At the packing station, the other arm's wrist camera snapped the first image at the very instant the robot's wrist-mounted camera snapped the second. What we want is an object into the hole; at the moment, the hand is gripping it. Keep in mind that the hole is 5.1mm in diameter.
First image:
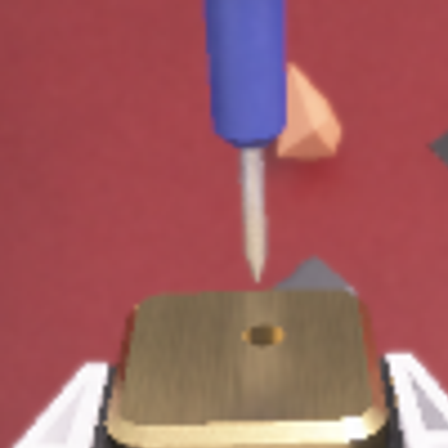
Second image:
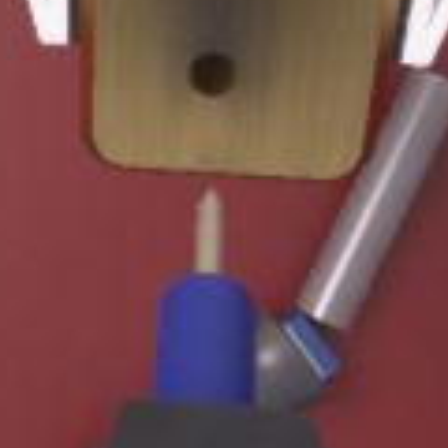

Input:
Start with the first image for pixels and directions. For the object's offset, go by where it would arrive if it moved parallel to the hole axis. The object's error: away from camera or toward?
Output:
Away from the camera.
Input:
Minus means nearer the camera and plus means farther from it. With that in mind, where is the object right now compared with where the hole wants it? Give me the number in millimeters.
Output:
+13.9 mm
